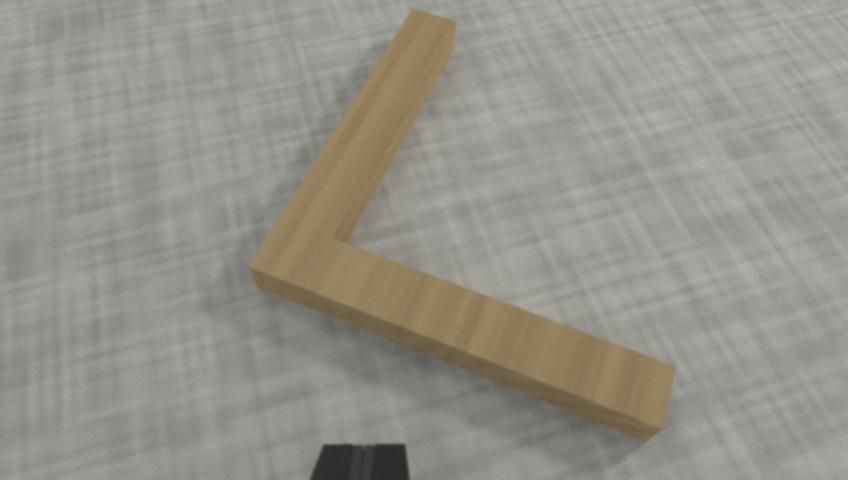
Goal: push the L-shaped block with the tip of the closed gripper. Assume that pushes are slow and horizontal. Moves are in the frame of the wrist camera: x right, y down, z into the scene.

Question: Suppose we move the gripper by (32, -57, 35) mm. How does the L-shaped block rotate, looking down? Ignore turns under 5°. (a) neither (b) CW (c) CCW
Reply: c
